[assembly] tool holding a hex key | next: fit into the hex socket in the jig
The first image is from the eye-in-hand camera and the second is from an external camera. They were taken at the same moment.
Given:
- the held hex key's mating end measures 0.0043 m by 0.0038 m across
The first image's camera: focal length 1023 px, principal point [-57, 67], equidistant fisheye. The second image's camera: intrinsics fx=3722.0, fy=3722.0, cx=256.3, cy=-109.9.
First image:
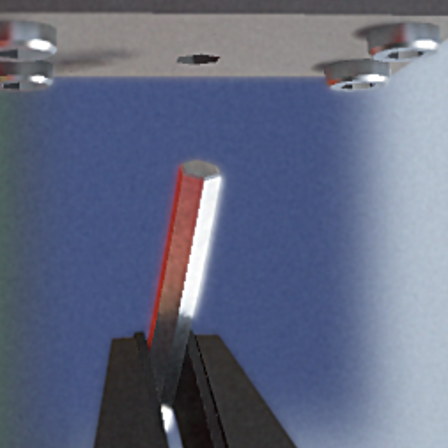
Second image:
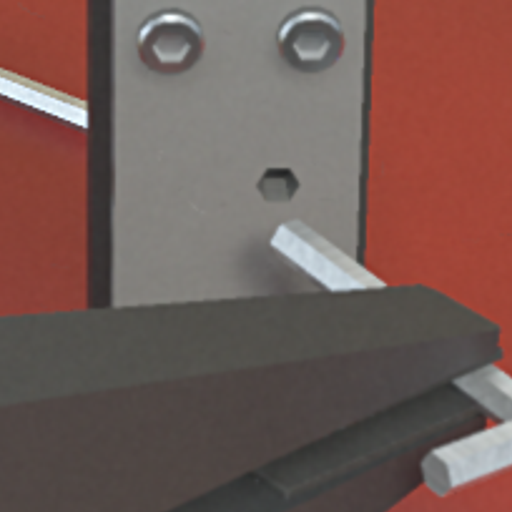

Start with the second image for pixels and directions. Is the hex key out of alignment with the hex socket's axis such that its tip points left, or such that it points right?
Left

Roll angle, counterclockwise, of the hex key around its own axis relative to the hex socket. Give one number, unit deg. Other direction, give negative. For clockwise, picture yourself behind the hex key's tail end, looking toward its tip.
-5

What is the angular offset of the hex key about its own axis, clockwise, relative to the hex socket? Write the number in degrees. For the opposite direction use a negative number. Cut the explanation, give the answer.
5

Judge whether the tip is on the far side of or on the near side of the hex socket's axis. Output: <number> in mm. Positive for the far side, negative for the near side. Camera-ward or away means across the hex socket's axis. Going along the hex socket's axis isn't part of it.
0

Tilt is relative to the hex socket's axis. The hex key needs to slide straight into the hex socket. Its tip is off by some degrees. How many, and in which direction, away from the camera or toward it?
12 degrees, toward the camera.
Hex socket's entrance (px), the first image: [197, 59]
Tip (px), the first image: [200, 168]
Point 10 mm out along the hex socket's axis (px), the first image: [200, 163]
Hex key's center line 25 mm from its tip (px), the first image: [159, 374]
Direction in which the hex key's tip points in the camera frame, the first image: [0.05, -0.92, -0.38]
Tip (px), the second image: [285, 236]
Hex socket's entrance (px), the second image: [278, 185]
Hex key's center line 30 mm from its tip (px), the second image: [484, 386]
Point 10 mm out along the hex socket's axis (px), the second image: [285, 233]
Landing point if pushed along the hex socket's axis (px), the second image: [277, 185]
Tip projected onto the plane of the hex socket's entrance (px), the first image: [197, 59]
